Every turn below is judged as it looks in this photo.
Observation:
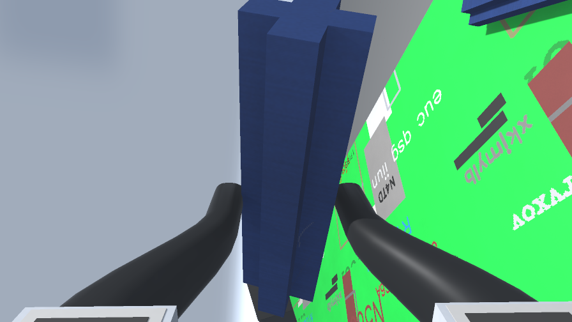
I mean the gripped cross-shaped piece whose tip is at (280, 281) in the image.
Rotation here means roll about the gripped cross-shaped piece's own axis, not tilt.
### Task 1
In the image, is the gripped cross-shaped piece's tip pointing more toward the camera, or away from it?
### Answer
away
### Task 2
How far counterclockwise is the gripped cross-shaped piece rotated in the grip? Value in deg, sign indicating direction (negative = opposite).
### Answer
-16
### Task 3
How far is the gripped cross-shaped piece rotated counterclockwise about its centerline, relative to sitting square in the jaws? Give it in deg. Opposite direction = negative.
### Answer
-16
